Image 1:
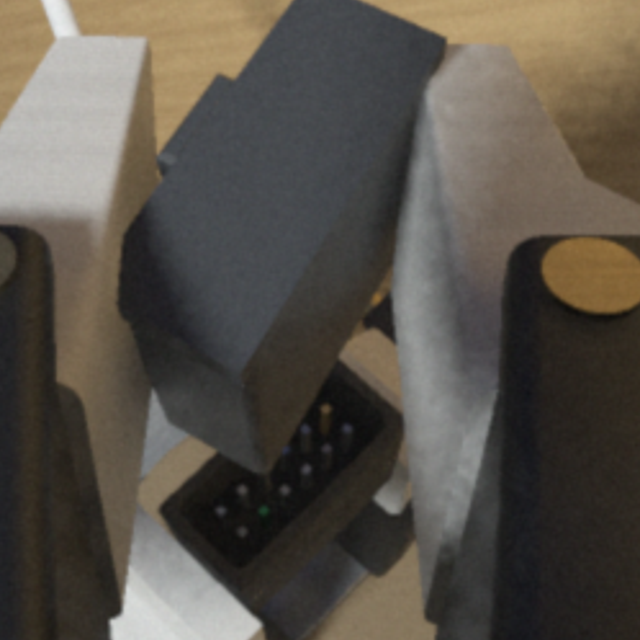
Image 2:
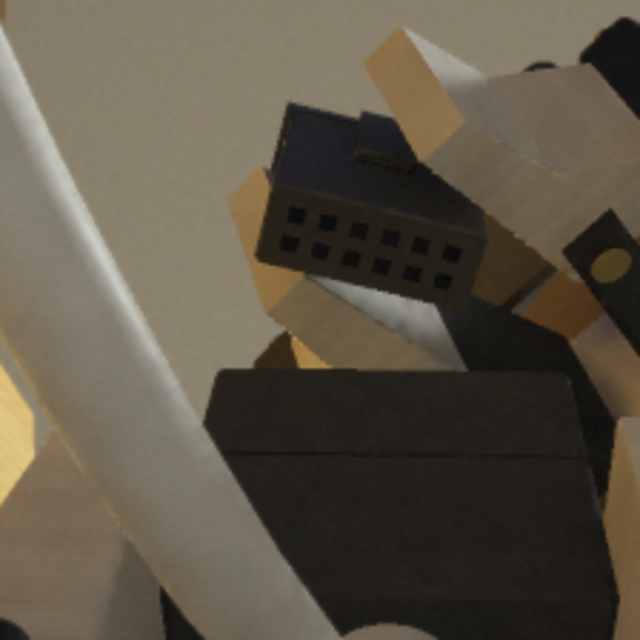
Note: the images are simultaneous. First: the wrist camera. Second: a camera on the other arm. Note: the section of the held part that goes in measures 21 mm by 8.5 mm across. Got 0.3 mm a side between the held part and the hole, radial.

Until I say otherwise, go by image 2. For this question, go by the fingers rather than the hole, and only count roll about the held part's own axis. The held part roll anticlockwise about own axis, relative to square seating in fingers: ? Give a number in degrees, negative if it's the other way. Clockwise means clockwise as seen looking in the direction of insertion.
-29
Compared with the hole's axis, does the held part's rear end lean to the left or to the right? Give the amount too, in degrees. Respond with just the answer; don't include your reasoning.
0°
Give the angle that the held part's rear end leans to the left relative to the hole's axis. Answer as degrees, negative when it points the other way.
0
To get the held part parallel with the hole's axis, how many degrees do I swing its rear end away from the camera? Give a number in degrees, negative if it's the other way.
1
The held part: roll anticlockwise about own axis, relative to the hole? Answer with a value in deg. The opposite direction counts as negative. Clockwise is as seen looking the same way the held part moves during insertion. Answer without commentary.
14
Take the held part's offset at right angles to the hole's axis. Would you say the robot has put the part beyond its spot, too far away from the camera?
No
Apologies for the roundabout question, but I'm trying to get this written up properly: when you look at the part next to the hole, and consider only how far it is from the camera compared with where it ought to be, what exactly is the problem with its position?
It's too close to the camera
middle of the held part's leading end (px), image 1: (288, 328)
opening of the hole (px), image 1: (284, 466)
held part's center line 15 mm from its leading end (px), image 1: (282, 235)
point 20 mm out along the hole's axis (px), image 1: (279, 407)
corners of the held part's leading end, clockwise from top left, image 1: (309, 191), (407, 240), (265, 479), (161, 419)
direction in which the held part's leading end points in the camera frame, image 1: [0.01, 0.56, 0.83]
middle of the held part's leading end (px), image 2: (370, 248)
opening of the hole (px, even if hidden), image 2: (391, 440)
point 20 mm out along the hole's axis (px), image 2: (393, 315)
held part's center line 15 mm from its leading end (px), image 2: (374, 191)
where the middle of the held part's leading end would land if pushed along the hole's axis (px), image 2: (360, 430)
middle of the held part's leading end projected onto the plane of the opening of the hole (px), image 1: (294, 445)
